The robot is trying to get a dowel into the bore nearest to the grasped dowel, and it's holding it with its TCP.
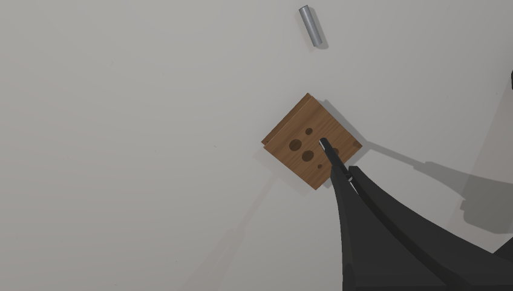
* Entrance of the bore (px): (309, 131)
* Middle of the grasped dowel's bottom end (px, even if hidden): (323, 141)
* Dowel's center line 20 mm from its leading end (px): (328, 150)
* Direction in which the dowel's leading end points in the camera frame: [-0.01, -0.40, 0.92]
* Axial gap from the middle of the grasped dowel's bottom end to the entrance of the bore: 40.0 mm
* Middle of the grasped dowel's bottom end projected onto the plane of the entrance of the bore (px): (309, 126)
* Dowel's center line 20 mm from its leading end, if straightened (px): (331, 150)

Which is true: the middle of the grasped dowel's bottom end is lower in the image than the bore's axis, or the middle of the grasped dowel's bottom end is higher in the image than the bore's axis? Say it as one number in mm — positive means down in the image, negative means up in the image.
-5.2

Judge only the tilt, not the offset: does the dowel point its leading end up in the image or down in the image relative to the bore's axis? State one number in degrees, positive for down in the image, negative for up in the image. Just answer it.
0
